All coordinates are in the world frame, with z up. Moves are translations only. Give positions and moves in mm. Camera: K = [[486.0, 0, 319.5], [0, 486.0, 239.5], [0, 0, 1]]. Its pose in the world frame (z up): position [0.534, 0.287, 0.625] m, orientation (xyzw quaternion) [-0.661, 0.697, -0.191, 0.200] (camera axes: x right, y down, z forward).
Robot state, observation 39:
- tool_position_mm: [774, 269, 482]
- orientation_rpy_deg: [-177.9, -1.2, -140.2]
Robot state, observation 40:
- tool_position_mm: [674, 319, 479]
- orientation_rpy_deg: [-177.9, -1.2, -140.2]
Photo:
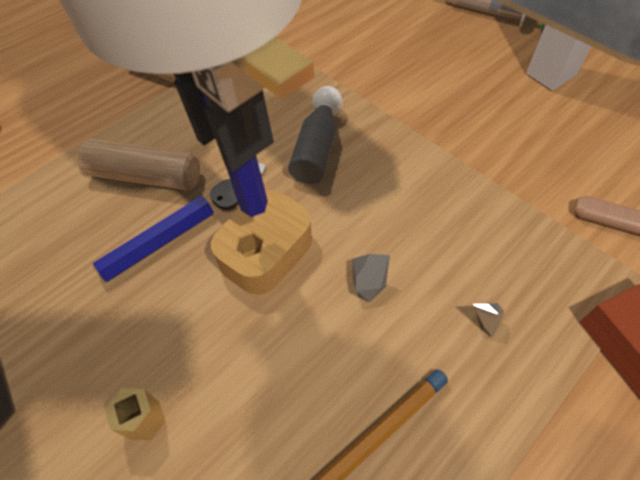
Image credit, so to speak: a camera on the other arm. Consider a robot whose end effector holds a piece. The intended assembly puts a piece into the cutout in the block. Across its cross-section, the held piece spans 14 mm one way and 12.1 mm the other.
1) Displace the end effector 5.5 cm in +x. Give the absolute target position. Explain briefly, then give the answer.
Now at [674, 319, 479]
Move by [55, 0, 0]
x: 674 + 55 = 729
y: 319 + 0 = 319
z: 479 + 0 = 479
So: [729, 319, 479]
